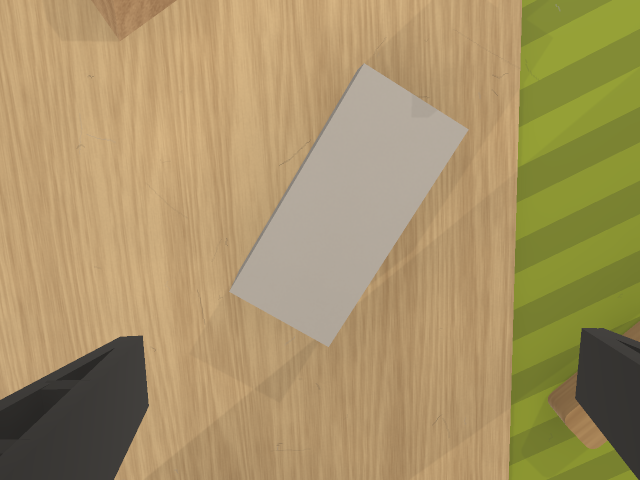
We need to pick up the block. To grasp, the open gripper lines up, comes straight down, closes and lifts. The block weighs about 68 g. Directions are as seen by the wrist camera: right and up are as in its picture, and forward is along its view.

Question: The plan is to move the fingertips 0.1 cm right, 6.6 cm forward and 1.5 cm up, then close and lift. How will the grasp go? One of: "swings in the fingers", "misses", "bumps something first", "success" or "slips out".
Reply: success

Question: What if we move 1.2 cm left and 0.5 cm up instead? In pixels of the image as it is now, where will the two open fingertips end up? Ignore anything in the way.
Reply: (90, 349) and (523, 341)

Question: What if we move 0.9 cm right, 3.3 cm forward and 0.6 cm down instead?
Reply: (212, 365) and (555, 359)

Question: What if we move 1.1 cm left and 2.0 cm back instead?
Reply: (49, 397) and (566, 387)

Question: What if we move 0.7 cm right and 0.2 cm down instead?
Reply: (177, 381) and (609, 374)

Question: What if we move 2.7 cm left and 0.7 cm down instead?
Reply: (21, 401) and (454, 394)

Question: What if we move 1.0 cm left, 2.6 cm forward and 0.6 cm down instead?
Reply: (136, 370) and (494, 364)

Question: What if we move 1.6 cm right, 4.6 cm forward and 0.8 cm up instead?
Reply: (244, 310) and (560, 305)
